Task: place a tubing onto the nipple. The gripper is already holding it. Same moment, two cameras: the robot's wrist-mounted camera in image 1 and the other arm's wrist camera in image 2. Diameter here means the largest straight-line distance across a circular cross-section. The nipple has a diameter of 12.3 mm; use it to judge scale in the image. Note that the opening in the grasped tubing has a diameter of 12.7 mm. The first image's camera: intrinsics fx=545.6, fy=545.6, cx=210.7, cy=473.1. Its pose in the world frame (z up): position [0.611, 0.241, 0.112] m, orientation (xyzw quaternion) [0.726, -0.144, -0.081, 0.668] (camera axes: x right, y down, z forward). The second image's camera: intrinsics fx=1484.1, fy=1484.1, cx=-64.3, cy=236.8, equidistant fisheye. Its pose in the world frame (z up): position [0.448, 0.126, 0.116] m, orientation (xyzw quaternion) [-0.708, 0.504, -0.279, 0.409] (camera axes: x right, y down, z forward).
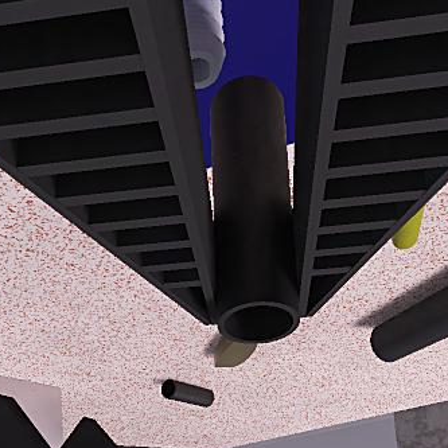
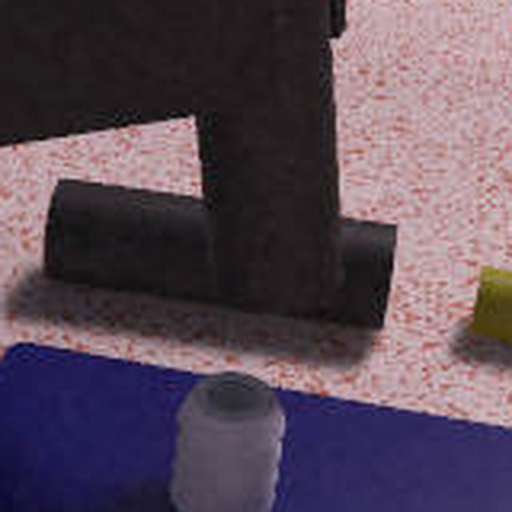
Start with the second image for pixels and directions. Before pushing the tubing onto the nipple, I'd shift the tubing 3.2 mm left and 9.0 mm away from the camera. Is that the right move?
Not yet. That move goes the wrong way. Swing the tubing's tail end 9.1 degrees right, pivoting on its leading end. Move the tubing 3.2 mm left and 9.0 mm toward the camera. Then push it straight on.
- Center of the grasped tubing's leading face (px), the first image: [246, 109]
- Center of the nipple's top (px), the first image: [197, 70]
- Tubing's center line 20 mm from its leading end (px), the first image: [251, 191]
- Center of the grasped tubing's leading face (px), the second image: [277, 281]
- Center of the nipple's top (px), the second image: [234, 396]
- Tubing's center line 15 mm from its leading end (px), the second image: [268, 161]
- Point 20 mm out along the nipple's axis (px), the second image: [252, 242]
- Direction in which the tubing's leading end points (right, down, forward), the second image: [0.17, 0.88, 0.45]
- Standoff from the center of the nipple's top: 10.0 mm
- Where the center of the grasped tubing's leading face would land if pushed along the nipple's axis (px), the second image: [267, 354]
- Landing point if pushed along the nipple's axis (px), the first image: [242, 64]
